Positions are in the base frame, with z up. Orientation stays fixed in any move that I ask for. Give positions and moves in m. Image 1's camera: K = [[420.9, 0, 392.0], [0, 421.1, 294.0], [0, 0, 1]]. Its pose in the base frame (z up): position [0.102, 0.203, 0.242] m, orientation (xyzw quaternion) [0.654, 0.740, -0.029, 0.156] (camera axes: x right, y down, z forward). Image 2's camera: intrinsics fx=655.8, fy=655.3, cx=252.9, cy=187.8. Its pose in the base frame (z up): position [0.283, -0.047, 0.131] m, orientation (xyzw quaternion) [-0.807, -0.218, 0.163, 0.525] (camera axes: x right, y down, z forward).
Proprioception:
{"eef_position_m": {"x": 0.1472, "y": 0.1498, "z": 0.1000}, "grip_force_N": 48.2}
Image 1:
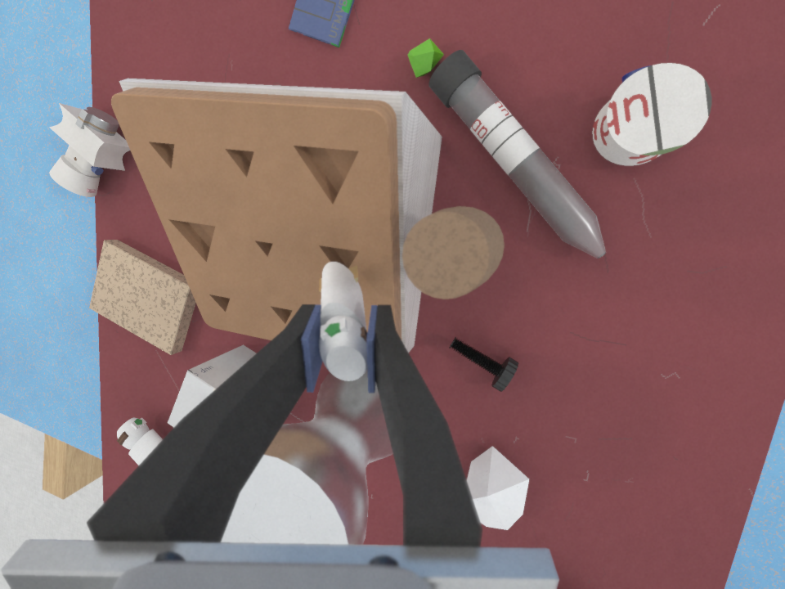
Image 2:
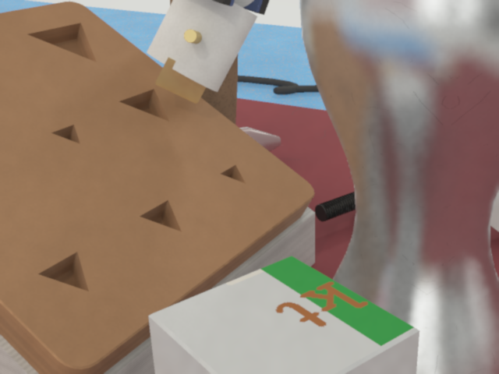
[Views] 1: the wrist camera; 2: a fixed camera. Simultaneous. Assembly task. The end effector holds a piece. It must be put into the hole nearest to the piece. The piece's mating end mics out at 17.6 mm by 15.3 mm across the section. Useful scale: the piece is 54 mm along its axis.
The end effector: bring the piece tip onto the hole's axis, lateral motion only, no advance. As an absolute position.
{"x": 0.1424, "y": 0.1456, "z": 0.1026}
